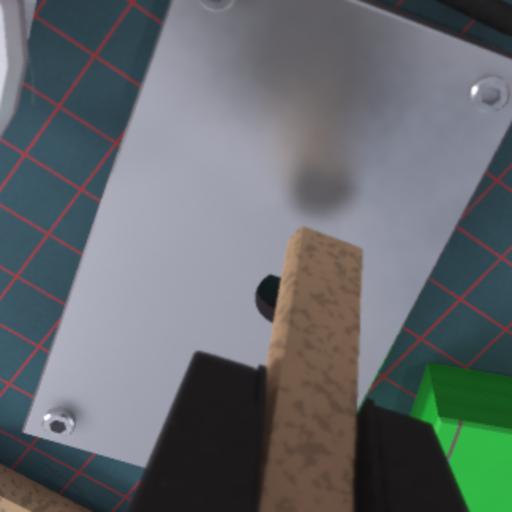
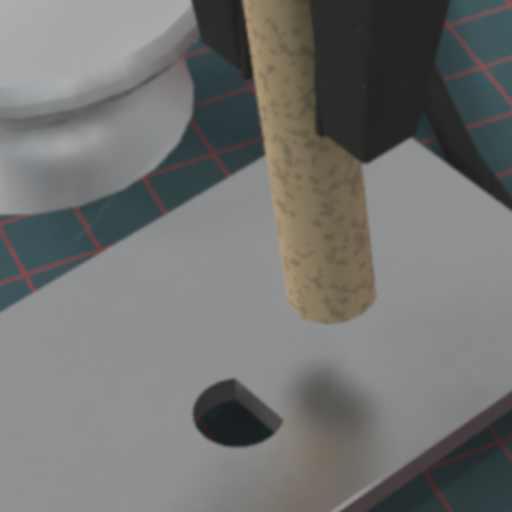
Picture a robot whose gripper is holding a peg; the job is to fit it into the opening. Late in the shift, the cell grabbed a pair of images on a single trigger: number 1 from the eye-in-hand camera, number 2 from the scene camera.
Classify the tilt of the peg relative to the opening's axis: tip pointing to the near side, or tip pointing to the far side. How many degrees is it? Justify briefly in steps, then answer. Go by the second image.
Tip at [332, 295]
30 mm back along its center line: [308, 103]
If it were straight, that would be at [330, 105]
The difference has a component of 3.3 px to the far side
At about 6.01 px/mm, that's 3.3 / 6.01 = 0.5 mm
Its rear end leans asin(0.5 / 30) = 1° that way, so its tip points to the near side
=> 1 deg to the near side
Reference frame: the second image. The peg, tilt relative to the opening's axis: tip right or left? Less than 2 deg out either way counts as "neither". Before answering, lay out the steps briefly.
Tip at [332, 295]
30 mm back along its center line: [308, 103]
If it were straight, that would be at [330, 105]
The difference has a component of 22.4 px left
At about 9.08 px/mm, that's 22.4 / 9.08 = 2.5 mm
Its rear end leans asin(2.5 / 30) = 5° that way, so its tip points right
=> right
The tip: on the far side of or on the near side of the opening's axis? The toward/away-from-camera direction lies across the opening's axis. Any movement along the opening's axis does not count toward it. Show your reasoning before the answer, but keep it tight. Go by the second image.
The second image: tip at [332, 295], opening at [238, 412]
The first image: tip at [324, 251], opening at [289, 298]
Let g be the gap along the axis, d the offset away from the second image's camera, and s the offset to the right in the second image
s ≈ 11.8 mm
In the second image it looks 13.3 mm out along the axis: 0.66 g + 0.75 d - 0.03 s = 13.3
In the first image it looks -6.7 mm out along the axis: 0.59 g - 0.69 d - 0.42 s = -6.7
Solving: g = 9.0 mm, d = 10.3 mm
=> far side
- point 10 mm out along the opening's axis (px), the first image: [288, 339]
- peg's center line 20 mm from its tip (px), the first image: [314, 344]
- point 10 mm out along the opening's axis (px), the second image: [235, 355]
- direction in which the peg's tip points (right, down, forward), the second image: [0.08, 0.67, 0.74]
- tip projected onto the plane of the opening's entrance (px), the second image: [333, 346]
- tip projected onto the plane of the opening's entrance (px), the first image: [323, 218]
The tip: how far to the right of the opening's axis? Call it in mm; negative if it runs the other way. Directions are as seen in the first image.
5.3
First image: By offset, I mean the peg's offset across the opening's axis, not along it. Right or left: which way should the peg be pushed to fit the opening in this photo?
It should be pushed to the left.
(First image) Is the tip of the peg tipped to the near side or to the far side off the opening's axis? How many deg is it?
1 deg to the near side
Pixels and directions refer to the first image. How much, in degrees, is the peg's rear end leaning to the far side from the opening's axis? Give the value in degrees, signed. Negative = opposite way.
1
